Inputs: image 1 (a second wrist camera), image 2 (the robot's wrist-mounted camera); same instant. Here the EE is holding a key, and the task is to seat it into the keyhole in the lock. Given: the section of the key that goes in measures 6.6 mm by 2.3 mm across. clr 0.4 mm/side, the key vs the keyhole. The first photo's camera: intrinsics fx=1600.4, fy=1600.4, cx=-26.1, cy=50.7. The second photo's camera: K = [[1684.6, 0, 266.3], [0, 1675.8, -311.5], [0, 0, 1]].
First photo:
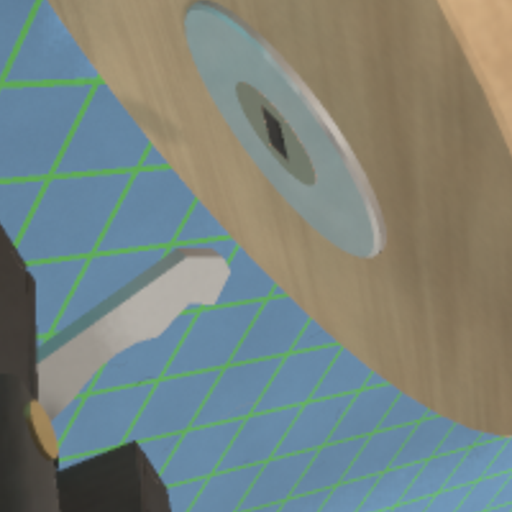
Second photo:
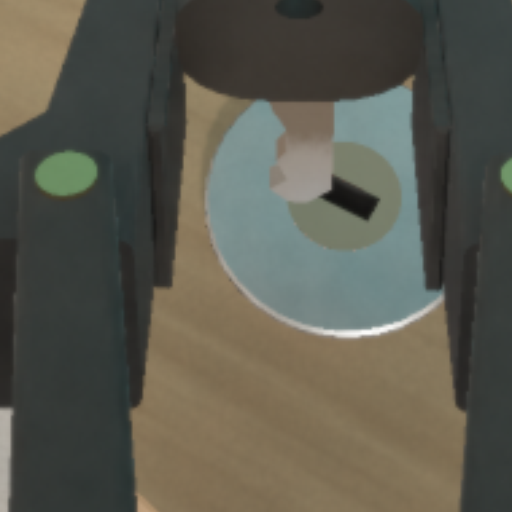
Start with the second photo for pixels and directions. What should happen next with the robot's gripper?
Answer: Twist the key 28 degrees clockwise, as seen from its back end. Move the key 0.0048 m right and 0.0052 m farther from the camera. Then push it straight in.
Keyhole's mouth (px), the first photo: (275,133)
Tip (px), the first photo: (221,259)
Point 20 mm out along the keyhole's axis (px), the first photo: (113,248)
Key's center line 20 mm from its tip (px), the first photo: (53,380)
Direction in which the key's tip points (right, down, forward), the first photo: [0.82, -0.56, 0.13]
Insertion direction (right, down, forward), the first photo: [0.82, -0.56, 0.13]
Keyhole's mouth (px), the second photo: (344,195)
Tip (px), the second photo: (298,191)
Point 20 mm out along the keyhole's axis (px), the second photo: (348,110)
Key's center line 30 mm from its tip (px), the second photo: (298,46)
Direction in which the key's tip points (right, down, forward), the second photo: [0.01, 0.65, 0.76]
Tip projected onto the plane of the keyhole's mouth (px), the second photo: (298,239)
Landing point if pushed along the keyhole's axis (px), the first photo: (321,188)

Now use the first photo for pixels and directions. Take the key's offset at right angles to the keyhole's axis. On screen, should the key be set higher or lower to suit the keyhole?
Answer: higher
